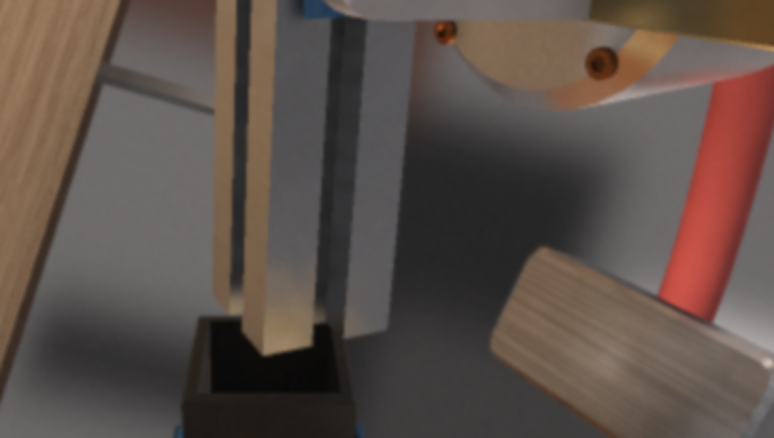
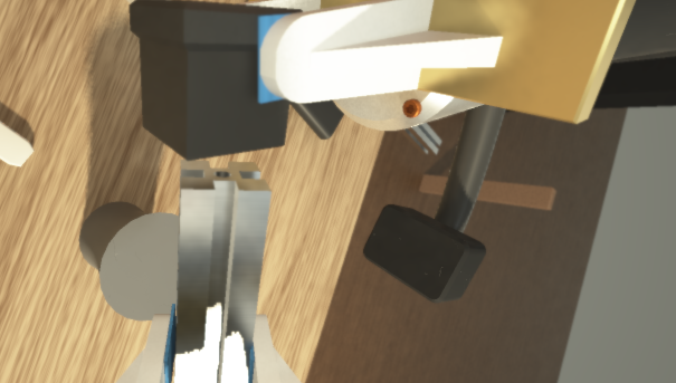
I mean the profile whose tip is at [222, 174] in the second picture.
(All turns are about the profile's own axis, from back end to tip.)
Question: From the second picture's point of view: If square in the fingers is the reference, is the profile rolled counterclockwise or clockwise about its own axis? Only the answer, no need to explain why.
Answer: Counterclockwise
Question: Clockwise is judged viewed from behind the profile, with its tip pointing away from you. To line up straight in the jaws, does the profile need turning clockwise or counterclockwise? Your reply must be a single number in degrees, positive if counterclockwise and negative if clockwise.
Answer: 5.2
